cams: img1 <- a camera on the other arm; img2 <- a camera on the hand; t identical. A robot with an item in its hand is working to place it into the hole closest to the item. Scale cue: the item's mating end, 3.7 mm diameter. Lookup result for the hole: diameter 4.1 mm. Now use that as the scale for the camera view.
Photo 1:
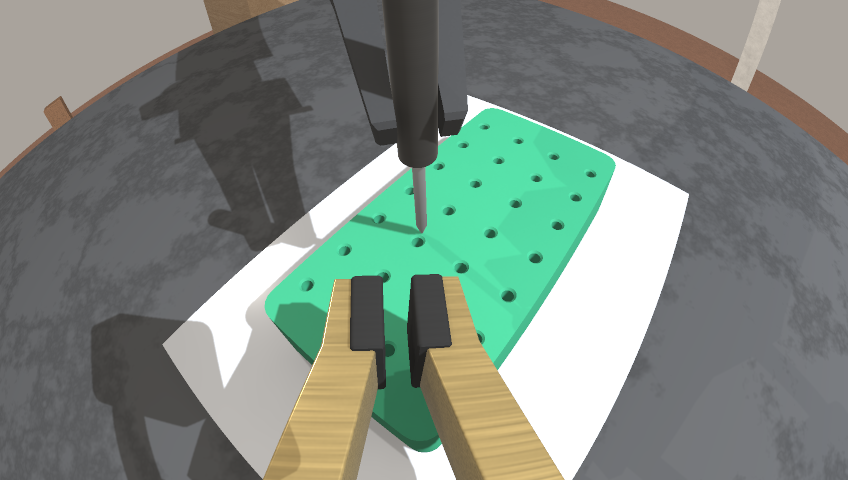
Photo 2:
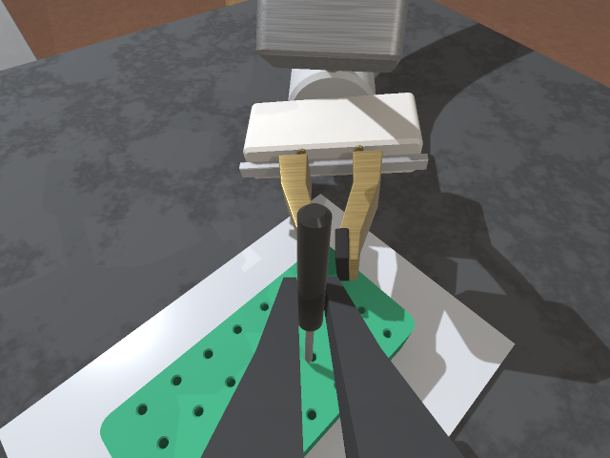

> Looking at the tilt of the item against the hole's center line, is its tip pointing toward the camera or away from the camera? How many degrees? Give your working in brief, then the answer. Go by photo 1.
If it were straight, the item would be seen about 40° from end-on
It's seen about 32° from end-on
Its rear end leans 40 - 32 = 8° toward the camera, so its tip points away from the camera
Answer: Away, 8 degrees

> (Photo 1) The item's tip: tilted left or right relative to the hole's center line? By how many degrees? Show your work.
Tip at [422, 232]
50 mm back along its center line: [416, 126]
If it were straight, that would be at [413, 109]
The difference has a component of 1.7 px right
At about 3.99 px/mm, that's 1.7 / 3.99 = 0.4 mm
Its rear end leans asin(0.4 / 50) = 0° that way
Answer: 0 degrees

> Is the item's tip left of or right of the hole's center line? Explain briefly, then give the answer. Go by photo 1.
Tip at [422, 232], hole at [417, 240]
Gap along the axis ≈ 0.2 mm
Pushed straight in, it lands at [422, 233]
Its miss has a component of 5.3 px right
Scale that way ≈ 2.87 px/mm
Offset = 5.3 / 2.87 = 1.8 mm
Answer: Right
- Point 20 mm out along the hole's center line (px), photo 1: [413, 200]
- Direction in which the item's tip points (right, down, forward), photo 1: [0.02, 0.51, 0.86]
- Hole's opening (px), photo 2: [312, 356]
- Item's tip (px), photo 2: [308, 363]
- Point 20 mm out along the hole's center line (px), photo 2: [313, 342]
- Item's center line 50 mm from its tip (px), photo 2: [310, 306]
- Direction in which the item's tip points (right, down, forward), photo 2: [-0.01, 0.70, 0.71]
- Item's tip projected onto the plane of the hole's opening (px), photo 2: [308, 363]

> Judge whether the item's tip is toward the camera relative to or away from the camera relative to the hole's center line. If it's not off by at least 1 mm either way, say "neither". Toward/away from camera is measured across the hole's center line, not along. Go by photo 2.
Toward

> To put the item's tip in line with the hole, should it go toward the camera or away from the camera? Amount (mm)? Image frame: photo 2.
Away, 3.3 mm
